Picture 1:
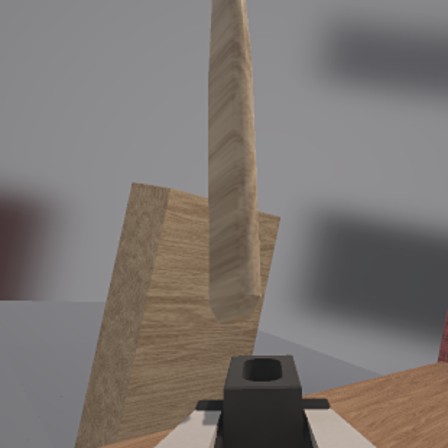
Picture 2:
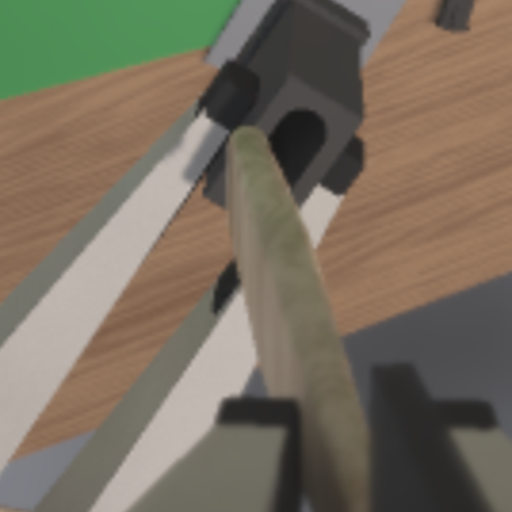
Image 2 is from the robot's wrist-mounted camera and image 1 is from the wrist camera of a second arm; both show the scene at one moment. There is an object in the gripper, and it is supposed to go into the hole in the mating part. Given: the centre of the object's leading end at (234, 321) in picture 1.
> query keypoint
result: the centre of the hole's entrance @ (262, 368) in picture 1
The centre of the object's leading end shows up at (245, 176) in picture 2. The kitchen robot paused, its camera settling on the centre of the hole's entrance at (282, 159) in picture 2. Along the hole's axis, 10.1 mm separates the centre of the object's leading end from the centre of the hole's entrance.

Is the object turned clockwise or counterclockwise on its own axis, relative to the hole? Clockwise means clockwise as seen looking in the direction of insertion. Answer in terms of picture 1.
counterclockwise
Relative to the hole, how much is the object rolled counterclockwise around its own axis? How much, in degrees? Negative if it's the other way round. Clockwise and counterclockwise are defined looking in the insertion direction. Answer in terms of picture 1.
32
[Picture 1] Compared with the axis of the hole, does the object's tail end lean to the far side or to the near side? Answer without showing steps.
far side
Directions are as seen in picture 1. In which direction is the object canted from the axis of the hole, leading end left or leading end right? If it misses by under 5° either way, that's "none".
none
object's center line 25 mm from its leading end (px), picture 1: (232, 208)
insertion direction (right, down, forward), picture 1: [0.01, 1.00, -0.06]
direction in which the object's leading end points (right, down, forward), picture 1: [0.04, 0.94, -0.33]
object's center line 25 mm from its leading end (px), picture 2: (257, 216)
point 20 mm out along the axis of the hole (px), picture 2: (278, 220)
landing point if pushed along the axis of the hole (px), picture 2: (248, 146)
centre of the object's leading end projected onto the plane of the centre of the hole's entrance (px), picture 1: (234, 370)
